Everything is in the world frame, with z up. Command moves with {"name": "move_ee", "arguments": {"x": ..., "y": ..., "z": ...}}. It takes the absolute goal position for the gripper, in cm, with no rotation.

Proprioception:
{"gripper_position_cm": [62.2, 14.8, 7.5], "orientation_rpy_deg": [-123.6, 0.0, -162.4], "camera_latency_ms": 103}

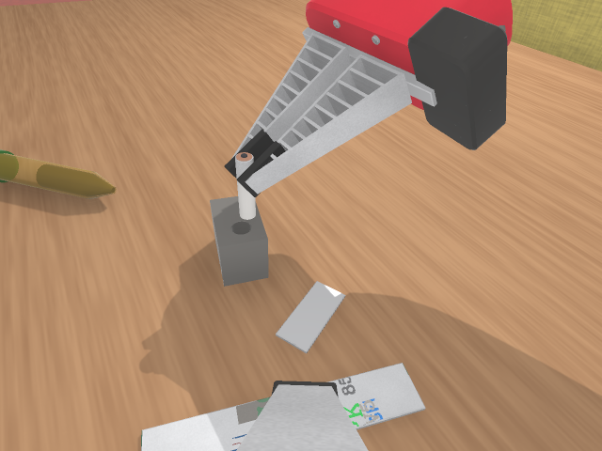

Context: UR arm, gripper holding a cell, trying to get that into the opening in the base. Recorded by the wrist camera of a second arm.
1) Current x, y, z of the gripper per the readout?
[62.2, 14.8, 7.5]
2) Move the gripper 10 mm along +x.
{"name": "move_ee", "arguments": {"x": 63.2, "y": 14.8, "z": 7.5}}
